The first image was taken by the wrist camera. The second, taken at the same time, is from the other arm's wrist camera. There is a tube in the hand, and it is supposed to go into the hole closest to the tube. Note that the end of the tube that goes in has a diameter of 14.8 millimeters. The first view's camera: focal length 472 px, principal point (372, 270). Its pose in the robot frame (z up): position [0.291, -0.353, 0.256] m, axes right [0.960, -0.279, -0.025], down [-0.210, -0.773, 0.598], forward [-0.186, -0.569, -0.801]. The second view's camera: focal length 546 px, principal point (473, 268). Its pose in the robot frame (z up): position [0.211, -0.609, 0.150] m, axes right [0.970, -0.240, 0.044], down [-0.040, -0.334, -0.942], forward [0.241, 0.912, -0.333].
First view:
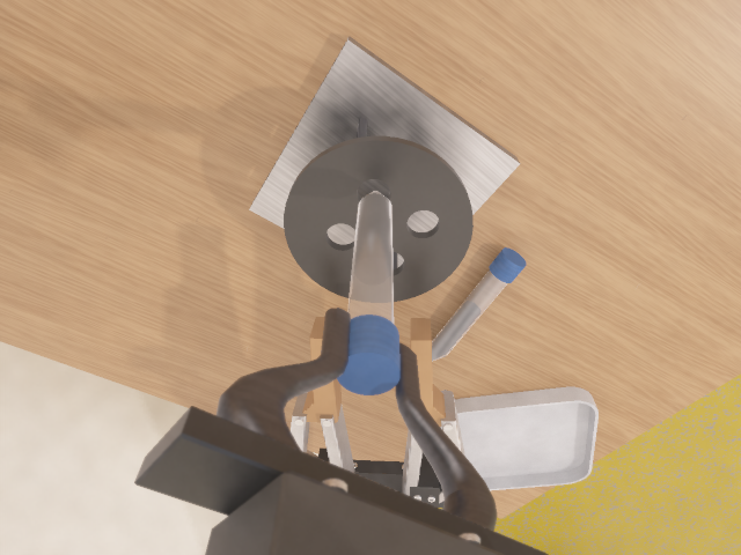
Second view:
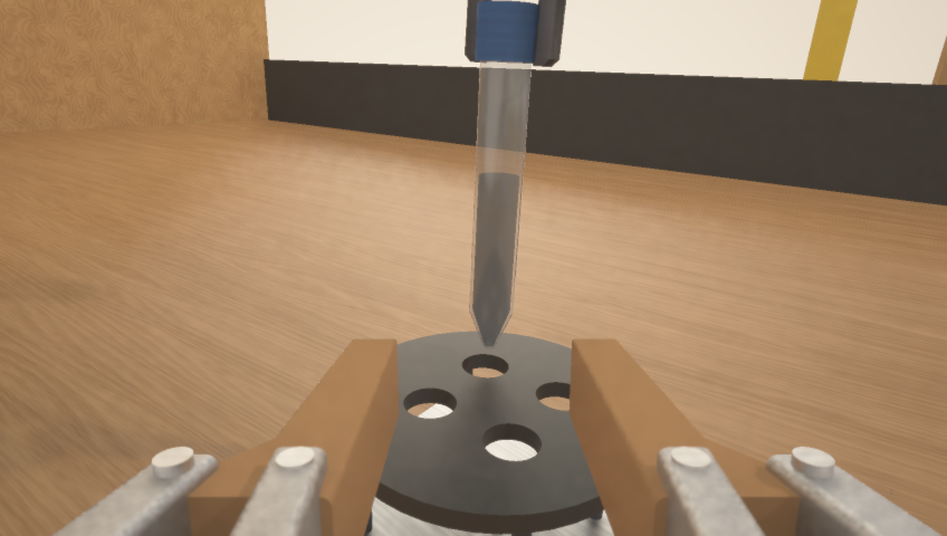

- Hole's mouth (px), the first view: (373, 194)
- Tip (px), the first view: (375, 194)
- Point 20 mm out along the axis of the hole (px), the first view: (372, 216)
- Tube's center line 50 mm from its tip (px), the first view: (373, 257)
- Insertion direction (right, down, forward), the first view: [0.02, -0.60, 0.80]
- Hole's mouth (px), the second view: (485, 365)
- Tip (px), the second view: (488, 346)
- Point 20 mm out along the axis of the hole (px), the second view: (488, 311)
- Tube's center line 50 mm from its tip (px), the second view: (497, 203)
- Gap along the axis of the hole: 6 mm
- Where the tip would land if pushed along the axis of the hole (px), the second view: (488, 361)
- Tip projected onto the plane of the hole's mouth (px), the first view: (375, 188)
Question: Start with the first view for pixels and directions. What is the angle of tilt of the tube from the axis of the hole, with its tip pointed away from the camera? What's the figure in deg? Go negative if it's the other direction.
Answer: 0
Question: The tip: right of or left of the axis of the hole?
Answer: Right
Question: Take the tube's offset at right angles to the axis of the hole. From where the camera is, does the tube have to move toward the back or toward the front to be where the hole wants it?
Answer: back
